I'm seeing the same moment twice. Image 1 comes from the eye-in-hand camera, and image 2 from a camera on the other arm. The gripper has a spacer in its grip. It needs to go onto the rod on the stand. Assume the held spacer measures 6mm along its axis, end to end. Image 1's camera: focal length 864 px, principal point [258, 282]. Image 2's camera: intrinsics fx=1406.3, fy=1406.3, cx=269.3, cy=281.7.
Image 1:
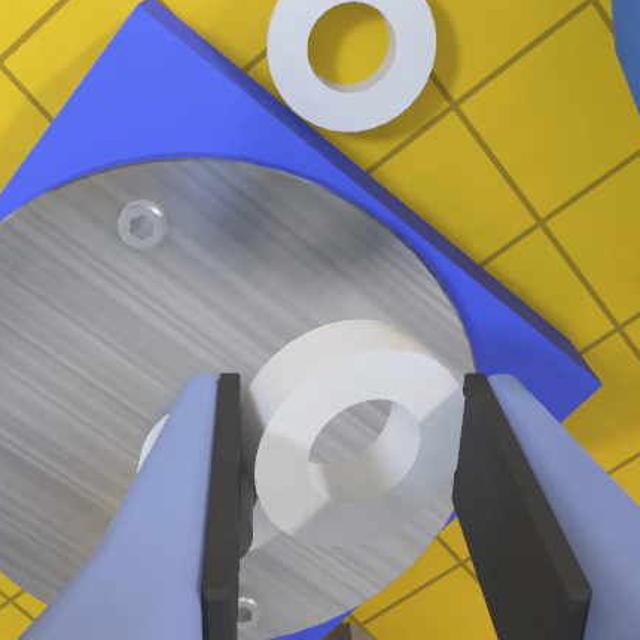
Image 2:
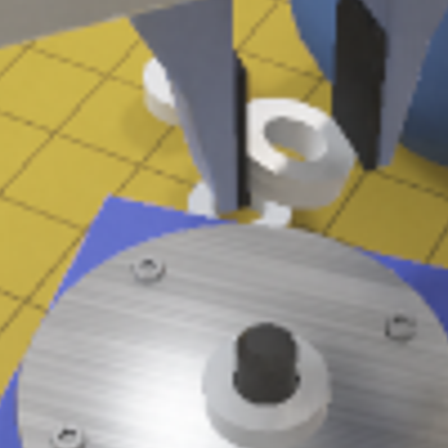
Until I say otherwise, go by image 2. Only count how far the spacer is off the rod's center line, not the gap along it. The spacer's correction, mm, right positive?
-2.5 mm
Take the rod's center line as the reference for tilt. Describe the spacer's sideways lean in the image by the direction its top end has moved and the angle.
Right, 17°
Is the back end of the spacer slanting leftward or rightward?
It slants rightward.
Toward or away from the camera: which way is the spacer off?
Away from the camera
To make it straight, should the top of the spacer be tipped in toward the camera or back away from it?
It should be tipped 6 degrees in toward the camera.
